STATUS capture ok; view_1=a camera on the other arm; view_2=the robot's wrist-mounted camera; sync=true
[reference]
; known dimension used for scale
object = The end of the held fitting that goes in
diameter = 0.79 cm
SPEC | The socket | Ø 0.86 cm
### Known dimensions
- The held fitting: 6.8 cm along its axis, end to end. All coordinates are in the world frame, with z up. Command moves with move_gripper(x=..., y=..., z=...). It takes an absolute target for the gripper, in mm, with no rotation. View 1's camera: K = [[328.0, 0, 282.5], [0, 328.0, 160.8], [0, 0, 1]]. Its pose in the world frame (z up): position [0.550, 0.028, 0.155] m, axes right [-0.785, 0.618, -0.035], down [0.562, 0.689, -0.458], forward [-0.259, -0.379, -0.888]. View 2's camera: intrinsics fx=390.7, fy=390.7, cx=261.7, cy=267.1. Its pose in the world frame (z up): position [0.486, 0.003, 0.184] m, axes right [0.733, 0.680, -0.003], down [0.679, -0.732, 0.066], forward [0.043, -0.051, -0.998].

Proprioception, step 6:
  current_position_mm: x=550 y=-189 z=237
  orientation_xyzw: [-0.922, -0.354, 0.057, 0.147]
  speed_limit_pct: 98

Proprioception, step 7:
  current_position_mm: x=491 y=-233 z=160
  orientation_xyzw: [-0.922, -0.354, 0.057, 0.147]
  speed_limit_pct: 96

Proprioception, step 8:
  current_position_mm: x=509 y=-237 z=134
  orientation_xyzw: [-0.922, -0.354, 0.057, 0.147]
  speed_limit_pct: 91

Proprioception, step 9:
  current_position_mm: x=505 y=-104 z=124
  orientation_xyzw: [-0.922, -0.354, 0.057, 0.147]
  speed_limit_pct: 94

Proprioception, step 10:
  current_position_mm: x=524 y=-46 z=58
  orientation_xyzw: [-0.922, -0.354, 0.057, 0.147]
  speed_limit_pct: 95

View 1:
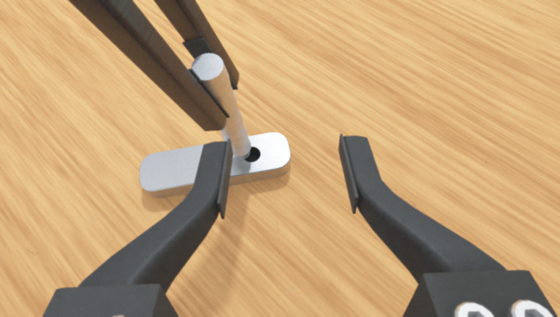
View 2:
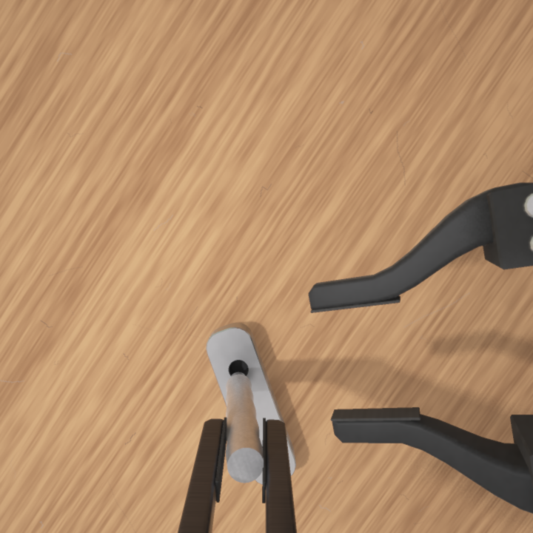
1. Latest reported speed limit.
95%
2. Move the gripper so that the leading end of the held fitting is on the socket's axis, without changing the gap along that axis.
move_gripper(x=521, y=-42, z=58)
